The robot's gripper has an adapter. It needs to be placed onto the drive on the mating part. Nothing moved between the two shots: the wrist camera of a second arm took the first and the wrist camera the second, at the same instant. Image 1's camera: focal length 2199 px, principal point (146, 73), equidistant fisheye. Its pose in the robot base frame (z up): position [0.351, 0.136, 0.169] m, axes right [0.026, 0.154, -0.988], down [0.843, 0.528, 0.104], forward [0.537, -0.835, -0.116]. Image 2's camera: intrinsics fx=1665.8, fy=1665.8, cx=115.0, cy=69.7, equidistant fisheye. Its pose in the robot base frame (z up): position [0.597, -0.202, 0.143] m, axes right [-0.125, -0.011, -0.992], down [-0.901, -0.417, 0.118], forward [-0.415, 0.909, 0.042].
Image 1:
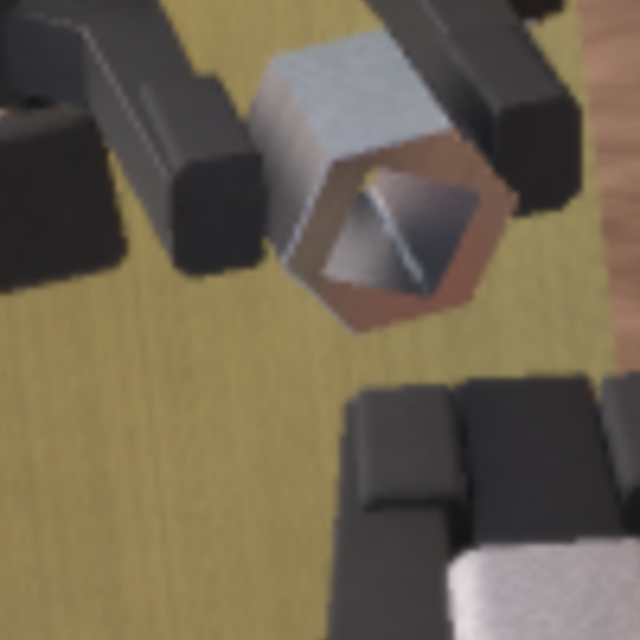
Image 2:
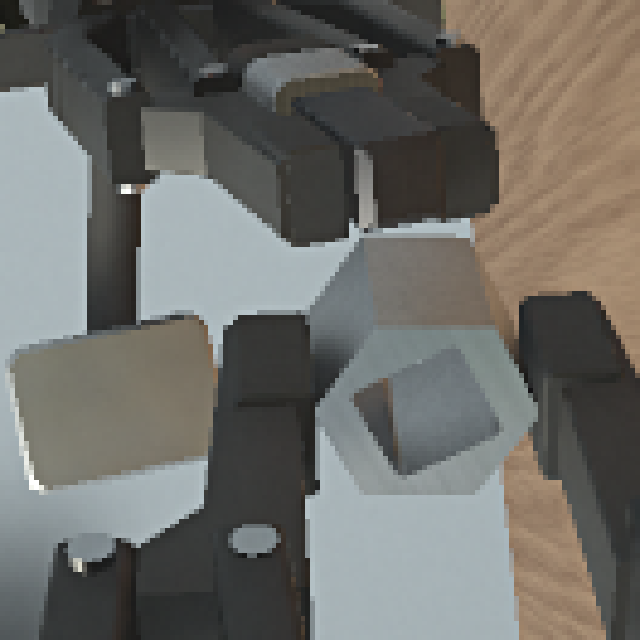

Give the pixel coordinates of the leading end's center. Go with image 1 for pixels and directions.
(402, 234)
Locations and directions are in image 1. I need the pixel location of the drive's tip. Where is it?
(521, 426)
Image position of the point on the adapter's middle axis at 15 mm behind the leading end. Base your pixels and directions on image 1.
(359, 161)
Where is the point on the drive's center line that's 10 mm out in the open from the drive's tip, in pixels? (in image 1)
(511, 374)
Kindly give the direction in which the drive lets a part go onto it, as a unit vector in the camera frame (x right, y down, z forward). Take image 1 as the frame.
[-0.06, 0.36, -0.93]
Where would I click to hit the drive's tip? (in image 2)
(405, 184)
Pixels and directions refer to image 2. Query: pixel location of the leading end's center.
(408, 316)
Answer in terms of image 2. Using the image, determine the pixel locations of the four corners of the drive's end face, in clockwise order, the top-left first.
(366, 153), (439, 141), (443, 215), (371, 228)
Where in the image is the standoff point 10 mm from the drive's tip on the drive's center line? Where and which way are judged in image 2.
(432, 204)
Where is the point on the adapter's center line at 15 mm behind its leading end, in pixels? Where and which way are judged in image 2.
(421, 380)
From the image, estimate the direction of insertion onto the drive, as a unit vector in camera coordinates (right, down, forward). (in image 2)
[-0.19, -0.20, 0.96]
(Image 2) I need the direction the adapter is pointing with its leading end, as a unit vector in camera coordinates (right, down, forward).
[0.06, -0.36, 0.93]
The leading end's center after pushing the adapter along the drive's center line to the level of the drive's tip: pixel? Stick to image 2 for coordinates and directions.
(342, 253)
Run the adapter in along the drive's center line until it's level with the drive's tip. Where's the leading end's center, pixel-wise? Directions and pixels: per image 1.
(415, 354)
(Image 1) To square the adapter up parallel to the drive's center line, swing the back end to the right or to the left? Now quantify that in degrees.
right, 14°
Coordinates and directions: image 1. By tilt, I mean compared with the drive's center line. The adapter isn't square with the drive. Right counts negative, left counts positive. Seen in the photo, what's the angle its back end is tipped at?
14°
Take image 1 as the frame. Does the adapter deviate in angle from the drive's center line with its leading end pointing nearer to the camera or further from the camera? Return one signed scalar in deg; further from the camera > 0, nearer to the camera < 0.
+10
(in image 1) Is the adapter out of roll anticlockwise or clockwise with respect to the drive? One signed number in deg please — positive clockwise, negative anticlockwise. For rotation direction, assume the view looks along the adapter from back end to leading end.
-25
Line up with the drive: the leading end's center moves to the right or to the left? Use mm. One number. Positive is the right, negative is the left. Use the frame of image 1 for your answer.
+8.6
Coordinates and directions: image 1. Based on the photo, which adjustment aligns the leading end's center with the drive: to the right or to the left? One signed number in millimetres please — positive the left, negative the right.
-8.6
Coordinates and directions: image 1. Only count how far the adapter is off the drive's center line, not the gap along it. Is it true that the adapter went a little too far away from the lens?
No
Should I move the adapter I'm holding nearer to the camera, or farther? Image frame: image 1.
I should move it farther.
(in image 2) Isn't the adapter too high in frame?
No
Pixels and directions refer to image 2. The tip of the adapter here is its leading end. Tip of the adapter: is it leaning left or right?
Right.
